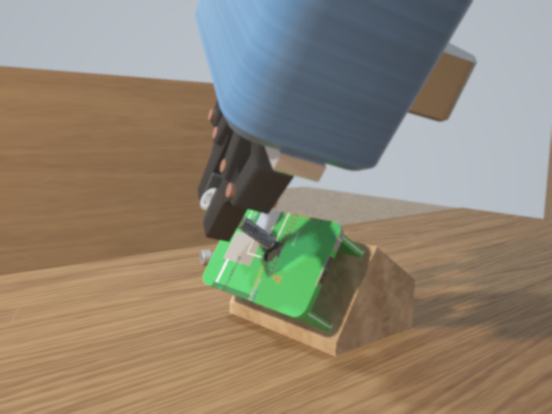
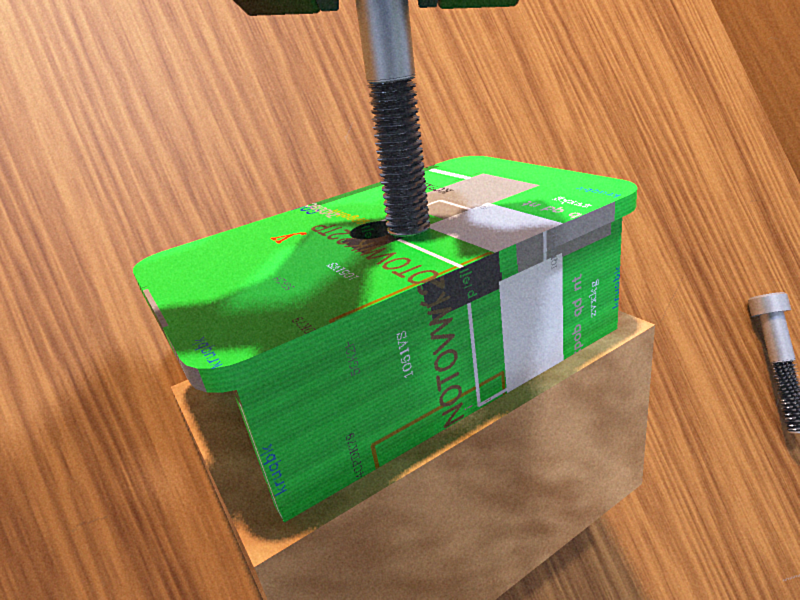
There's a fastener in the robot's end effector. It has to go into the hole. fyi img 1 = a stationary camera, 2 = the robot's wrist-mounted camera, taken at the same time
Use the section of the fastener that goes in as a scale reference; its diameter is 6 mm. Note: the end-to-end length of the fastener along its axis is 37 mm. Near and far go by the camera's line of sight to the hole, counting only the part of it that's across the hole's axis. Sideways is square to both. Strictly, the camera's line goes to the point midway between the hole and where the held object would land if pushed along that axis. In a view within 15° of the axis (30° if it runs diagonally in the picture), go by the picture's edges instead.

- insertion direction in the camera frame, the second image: [0.15, 0.88, 0.46]

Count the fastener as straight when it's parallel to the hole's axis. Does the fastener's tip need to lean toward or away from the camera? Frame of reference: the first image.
It needs to lean away from the camera.

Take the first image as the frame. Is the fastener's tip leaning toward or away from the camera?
It's leaning toward the camera.
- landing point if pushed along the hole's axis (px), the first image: (270, 242)
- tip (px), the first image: (269, 242)
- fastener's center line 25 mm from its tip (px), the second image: (384, 20)
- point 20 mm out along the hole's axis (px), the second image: (345, 75)
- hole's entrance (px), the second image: (373, 229)

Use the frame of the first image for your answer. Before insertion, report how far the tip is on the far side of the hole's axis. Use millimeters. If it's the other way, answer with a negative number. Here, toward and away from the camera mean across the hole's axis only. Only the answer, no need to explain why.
4

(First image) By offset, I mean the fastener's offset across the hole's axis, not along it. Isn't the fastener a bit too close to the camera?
No
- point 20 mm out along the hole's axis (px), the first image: (238, 232)
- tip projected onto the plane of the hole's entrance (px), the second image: (409, 230)
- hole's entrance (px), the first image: (270, 254)

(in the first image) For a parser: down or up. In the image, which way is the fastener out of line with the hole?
up

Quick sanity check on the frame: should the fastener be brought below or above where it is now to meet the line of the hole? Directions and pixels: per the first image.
Below
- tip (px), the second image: (408, 229)
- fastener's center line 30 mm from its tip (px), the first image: (221, 207)
